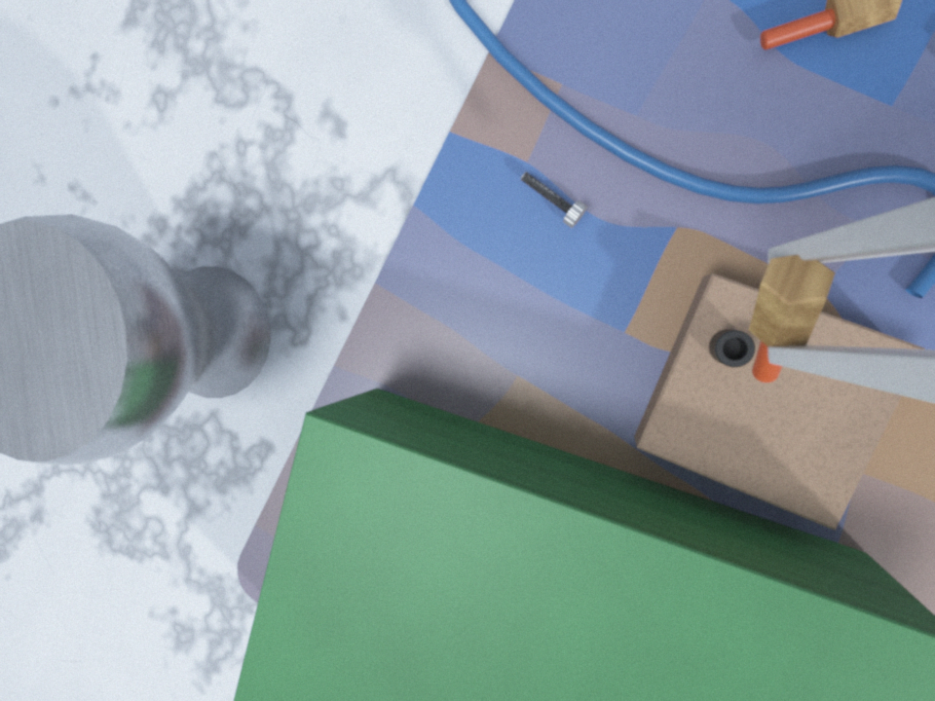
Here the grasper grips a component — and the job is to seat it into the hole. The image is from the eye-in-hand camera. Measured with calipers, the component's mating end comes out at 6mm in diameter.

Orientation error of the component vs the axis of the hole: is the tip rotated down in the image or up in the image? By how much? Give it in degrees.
down, 34°

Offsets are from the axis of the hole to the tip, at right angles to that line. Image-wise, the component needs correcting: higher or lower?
Higher

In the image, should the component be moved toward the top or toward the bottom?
Top

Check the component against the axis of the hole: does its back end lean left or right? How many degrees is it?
left, 4°

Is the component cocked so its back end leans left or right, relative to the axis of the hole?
left
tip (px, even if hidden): (765, 372)
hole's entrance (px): (735, 348)
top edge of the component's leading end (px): (764, 364)
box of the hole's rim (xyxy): [722, 337, 747, 360]

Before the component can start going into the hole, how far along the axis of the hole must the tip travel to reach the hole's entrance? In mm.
Hard to tell from nearly end-on: probably 33 to 54 mm. A look from the side would help.
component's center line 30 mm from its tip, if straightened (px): (806, 388)
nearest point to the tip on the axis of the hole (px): (768, 358)
